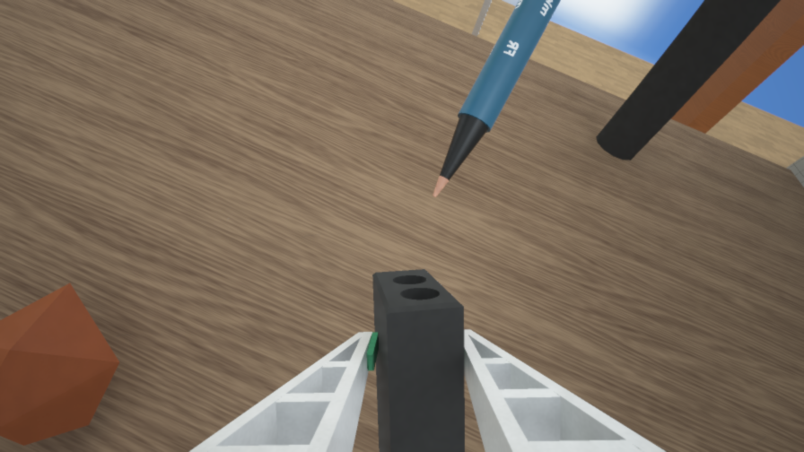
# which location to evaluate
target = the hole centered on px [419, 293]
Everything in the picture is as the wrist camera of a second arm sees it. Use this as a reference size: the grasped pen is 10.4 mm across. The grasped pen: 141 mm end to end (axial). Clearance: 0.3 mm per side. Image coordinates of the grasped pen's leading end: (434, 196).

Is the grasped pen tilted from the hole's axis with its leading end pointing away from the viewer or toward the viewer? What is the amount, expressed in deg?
6 degrees toward
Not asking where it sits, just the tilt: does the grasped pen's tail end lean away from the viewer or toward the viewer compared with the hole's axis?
away
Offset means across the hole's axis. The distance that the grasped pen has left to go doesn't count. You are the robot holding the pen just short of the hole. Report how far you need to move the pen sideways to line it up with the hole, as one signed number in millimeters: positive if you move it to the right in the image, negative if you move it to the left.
-4.5 mm
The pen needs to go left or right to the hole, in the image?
Left
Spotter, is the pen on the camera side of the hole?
No
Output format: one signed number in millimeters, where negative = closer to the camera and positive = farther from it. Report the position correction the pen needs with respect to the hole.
-6.4
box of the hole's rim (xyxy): [400, 287, 439, 299]
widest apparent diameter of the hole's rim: 40 px
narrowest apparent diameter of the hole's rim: 12 px
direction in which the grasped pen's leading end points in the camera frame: [-0.47, 0.88, 0.04]
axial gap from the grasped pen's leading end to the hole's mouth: 26.7 mm
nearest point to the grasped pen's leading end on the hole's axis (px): (417, 197)
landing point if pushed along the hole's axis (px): (435, 286)
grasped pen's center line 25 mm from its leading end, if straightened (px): (432, 107)
